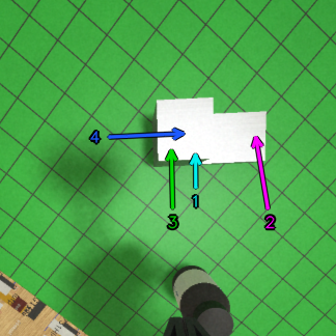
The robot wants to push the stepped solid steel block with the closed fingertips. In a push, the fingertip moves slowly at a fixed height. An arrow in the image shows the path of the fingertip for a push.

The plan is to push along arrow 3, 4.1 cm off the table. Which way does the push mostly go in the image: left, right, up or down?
up

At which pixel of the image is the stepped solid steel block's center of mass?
[194, 138]

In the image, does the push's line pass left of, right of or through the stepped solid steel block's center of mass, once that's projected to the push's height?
Left of it

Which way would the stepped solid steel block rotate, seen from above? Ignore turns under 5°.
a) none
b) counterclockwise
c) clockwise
c
